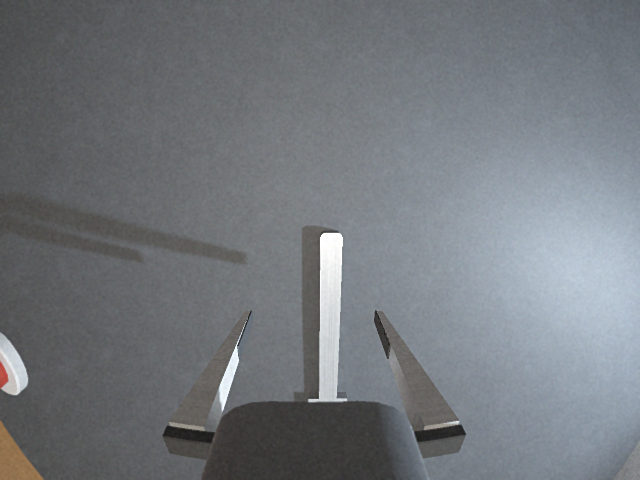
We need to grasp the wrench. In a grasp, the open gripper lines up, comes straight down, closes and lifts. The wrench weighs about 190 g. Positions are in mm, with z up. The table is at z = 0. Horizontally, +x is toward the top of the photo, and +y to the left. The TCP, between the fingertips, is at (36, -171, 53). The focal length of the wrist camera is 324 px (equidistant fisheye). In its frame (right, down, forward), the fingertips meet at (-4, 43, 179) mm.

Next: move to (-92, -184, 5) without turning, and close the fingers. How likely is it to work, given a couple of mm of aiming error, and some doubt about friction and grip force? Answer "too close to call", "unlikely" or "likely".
likely

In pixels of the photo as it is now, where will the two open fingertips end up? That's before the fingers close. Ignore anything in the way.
(290, 415) and (368, 414)
